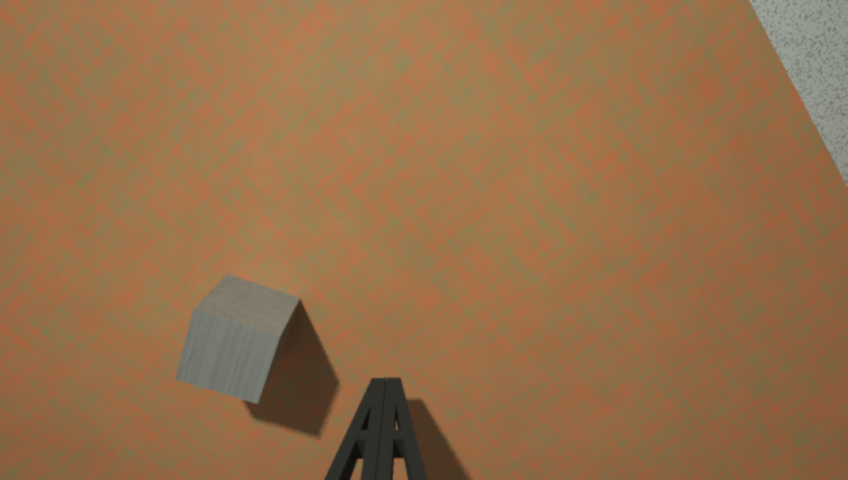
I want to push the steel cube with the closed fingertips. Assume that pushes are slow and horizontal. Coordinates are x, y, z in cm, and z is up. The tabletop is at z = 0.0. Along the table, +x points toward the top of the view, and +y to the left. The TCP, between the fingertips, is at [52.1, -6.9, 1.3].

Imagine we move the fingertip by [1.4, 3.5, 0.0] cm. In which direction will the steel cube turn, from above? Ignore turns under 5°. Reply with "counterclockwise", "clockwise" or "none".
none

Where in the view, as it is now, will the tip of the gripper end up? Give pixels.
[268, 346]

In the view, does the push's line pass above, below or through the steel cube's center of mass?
Through it
